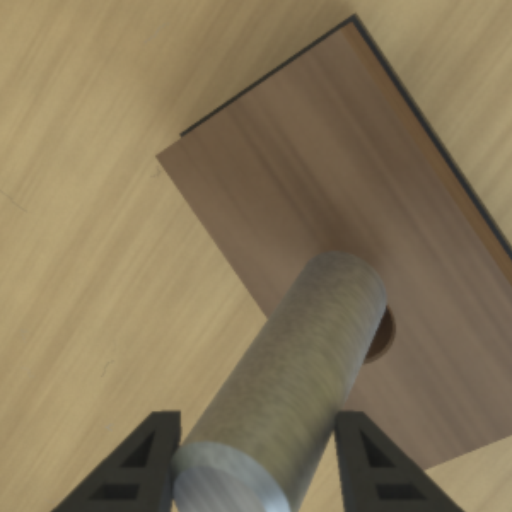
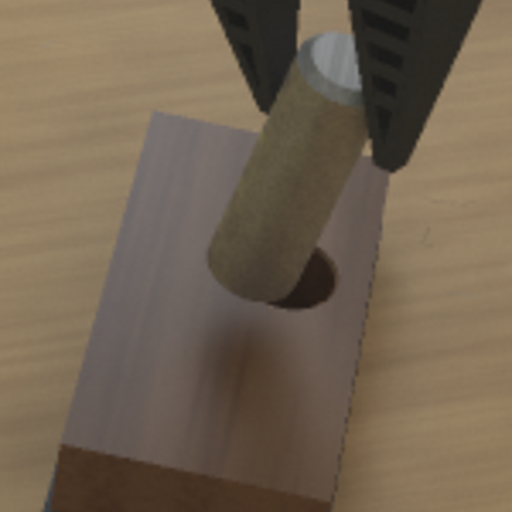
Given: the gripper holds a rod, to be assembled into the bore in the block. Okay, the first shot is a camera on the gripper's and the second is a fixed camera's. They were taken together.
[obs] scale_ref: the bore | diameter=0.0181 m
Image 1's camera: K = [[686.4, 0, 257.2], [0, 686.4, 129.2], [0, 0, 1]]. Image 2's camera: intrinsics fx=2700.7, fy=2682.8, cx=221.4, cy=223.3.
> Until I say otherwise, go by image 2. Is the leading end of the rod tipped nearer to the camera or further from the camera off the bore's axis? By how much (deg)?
Further, 0.3°
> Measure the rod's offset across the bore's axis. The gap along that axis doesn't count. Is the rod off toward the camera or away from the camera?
toward the camera
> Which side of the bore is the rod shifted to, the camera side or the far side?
The camera side, 10.8 mm.
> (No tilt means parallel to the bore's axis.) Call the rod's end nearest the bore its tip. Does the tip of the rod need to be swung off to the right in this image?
Yes.
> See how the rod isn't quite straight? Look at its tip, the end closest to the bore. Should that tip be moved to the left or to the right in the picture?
Right
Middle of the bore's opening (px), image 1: (350, 324)
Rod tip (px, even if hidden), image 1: (345, 286)
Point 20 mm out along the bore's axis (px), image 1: (336, 376)
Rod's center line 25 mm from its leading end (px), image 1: (303, 361)
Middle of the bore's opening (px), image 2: (288, 272)
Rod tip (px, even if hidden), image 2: (248, 272)
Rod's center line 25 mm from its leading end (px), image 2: (290, 184)
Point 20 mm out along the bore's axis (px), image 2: (305, 199)
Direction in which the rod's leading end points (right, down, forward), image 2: [-0.30, 0.65, 0.70]
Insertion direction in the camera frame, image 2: [-0.13, 0.70, 0.70]
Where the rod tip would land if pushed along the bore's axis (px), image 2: (242, 304)
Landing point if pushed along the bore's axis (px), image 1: (350, 268)
